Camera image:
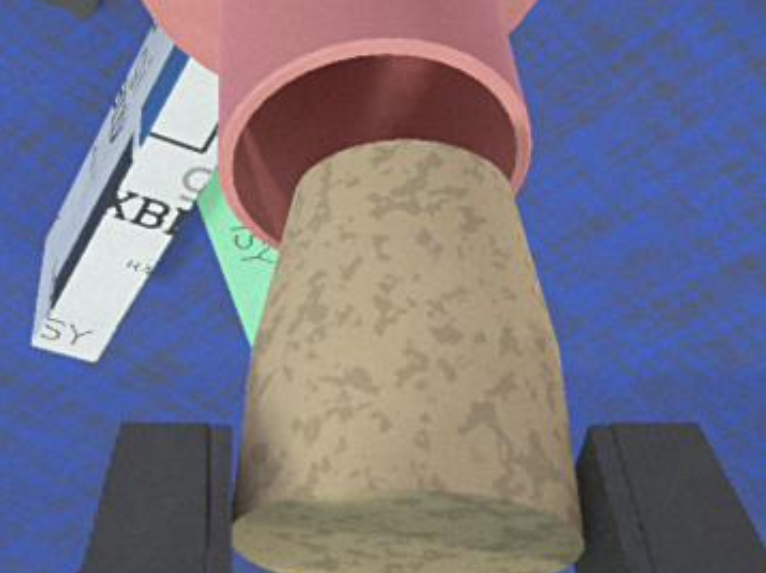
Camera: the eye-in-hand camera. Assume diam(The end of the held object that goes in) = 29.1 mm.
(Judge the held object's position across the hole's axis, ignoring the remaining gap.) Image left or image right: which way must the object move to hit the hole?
Image left
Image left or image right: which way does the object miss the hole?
Image right
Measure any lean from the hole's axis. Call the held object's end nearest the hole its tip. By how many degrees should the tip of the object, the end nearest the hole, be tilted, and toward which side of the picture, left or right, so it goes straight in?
6° to the left
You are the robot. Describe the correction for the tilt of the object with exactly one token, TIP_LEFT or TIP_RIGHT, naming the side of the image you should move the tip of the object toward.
TIP_LEFT
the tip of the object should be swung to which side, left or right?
left
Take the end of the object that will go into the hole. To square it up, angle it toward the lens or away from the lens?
Away from the lens
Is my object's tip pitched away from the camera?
No.
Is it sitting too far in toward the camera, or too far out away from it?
Too far out away from it
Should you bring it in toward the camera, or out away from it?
In toward the camera
